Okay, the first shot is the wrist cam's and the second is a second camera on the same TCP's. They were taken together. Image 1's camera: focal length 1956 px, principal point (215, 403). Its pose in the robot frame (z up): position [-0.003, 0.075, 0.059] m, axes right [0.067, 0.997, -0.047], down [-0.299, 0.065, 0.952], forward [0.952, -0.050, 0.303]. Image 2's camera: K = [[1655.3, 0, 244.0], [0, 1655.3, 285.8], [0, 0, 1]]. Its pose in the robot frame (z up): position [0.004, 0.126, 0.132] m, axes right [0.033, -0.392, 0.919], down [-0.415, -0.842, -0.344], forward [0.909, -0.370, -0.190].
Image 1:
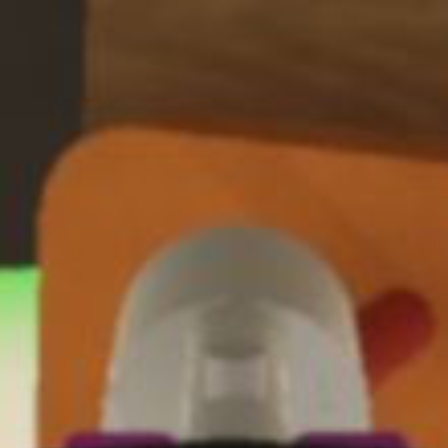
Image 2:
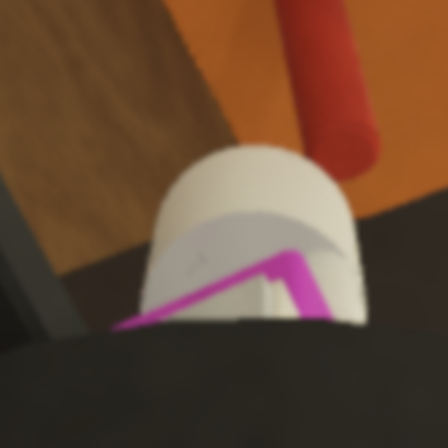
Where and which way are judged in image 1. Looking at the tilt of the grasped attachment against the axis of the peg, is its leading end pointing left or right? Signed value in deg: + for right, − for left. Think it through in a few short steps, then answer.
Leading end at (236, 337)
20 mm back along its center line: (236, 421)
If it were straight, that would be at (139, 399)
The difference has a component of 90.2 px right
At about 12.34 px/mm, that's 90.2 / 12.34 = 7.3 mm
Its rear end leans asin(7.3 / 20) = 21° that way, so its leading end points left
Answer: -21
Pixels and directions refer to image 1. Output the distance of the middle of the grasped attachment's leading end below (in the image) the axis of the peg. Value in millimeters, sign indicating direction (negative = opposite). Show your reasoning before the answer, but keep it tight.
Leading end at (236, 337), peg at (261, 431)
Gap along the axis ≈ 7.9 mm
Pushed straight on, it lands at (269, 316)
Its miss has a component of 115.8 px up in the image
Scale that way ≈ 10.83 px/mm
Offset = 115.8 / 10.83 = 10.7 mm
Answer: -10.7
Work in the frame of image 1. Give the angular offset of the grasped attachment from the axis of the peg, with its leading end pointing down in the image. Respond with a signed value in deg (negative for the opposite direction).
-4
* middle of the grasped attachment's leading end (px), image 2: (254, 241)
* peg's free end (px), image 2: (343, 156)
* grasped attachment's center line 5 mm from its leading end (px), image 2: (254, 257)
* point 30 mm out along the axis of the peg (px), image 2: (390, 358)
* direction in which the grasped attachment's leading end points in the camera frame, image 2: [0.01, -0.35, 0.94]
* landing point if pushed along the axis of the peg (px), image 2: (247, 192)
